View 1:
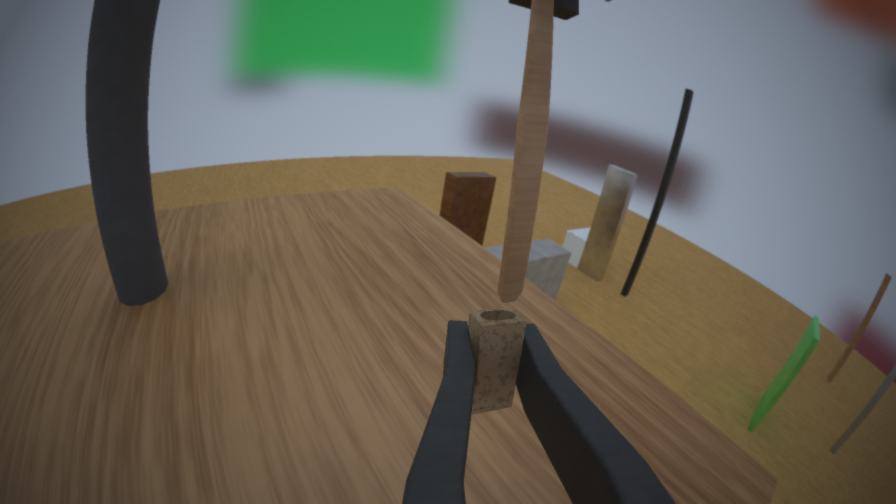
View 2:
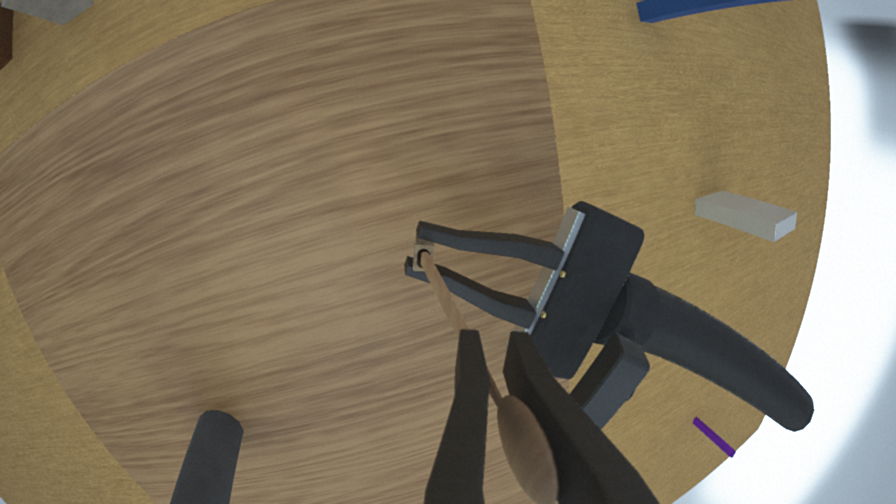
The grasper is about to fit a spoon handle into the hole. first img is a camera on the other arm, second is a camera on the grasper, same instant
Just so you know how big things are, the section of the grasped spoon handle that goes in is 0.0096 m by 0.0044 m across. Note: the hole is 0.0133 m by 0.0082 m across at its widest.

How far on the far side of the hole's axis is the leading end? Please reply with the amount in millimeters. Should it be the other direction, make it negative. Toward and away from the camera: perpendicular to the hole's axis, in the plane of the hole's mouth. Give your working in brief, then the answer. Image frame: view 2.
View 2: leading end at (423, 256), hole at (423, 258)
View 1: leading end at (508, 299), hole at (497, 315)
Let g be the gap along the axis, d the offset away from view 2's camera, and s the offset to the right in view 2
s ≈ 0.0 mm
In view 2 it looks -1.5 mm out along the axis: 0.33 g + 0.94 d = -1.5
In view 1 it looks 5.8 mm out along the axis: 0.92 g - 0.19 d - 0.35 s = 5.8
Solving: g = 5.6 mm, d = -3.6 mm
Final answer: -3.6
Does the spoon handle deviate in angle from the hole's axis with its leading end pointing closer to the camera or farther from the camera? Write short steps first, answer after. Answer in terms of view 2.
Leading end at (423, 256)
50 mm back along its center line: (444, 297)
If it were straight, that would be at (421, 289)
The difference has a component of 8.6 px farther from the camera
At about 1.84 px/mm, that's 8.6 / 1.84 = 4.7 mm
Its back end leans asin(4.7 / 50) = 5° that way, so its leading end points closer to the camera
Final answer: Closer
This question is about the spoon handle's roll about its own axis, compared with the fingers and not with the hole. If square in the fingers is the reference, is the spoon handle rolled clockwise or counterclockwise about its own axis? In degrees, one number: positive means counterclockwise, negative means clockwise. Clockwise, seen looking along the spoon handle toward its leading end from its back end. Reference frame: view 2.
-1
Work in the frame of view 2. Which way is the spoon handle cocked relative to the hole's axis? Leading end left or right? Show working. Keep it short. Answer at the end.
Leading end at (423, 256)
50 mm back along its center line: (444, 297)
If it were straight, that would be at (421, 289)
The difference has a component of 24.1 px right
At about 2.02 px/mm, that's 24.1 / 2.02 = 11.9 mm
Its back end leans asin(11.9 / 50) = 14° that way, so its leading end points left
Final answer: Left
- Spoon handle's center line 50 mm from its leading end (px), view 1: (528, 160)
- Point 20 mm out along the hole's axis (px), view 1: (504, 261)
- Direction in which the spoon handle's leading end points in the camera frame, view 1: [-0.04, 0.86, 0.51]
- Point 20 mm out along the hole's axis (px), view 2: (422, 269)
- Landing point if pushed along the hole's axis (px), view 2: (423, 253)
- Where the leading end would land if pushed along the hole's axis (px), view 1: (506, 314)
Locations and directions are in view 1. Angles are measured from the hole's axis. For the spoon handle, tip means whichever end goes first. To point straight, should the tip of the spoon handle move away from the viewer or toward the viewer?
toward
